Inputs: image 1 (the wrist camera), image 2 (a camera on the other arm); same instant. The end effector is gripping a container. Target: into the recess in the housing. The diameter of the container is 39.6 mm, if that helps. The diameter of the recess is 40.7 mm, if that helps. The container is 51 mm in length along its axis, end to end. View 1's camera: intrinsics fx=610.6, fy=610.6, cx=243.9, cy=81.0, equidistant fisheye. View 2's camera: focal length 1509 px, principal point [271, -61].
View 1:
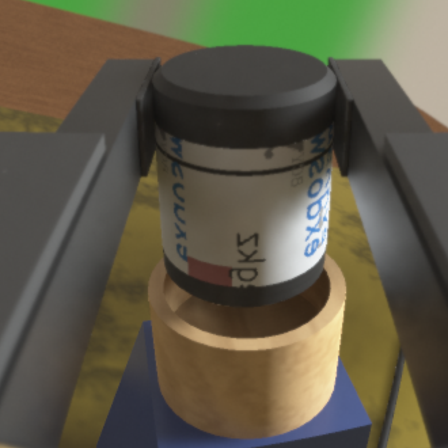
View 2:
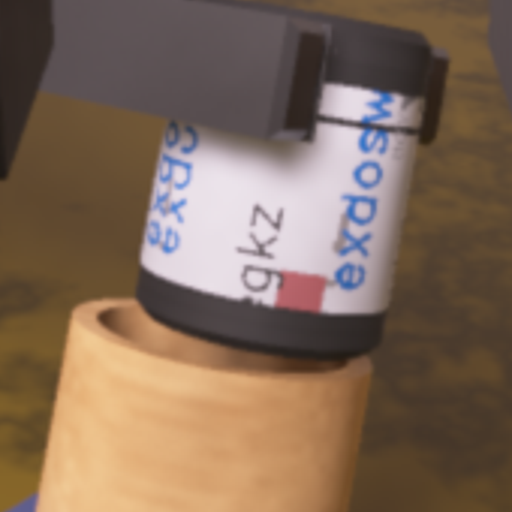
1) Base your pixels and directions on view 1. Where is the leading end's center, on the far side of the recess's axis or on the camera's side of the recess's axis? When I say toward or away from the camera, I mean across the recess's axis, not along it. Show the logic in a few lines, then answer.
View 1: leading end at [244, 262], recess at [247, 282]
View 2: leading end at [256, 329], recess at [222, 337]
Let g be the gap along the axis, d the offset away from view 1's camera, and s the offset to the right in view 1
s ≈ -0.7 mm
In view 1 it looks 5.2 mm out along the axis: 0.79 g + 0.61 d = 5.2
In view 2 it looks 5.0 mm across the axis (right is positive): 0.9 d - 0.45 s = 5.0
Solving: g = 2.6 mm, d = 5.2 mm
Answer: Far side
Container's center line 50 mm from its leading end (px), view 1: [244, 69]
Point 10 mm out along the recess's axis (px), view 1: [247, 249]
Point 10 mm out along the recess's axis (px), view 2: [233, 274]
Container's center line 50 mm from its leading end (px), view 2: [311, 16]
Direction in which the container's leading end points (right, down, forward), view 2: [-0.18, 0.98, -0.06]
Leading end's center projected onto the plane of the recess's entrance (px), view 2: [253, 345]
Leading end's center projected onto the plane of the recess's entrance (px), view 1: [244, 270]

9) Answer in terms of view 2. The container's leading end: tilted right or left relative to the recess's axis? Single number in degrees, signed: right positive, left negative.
0
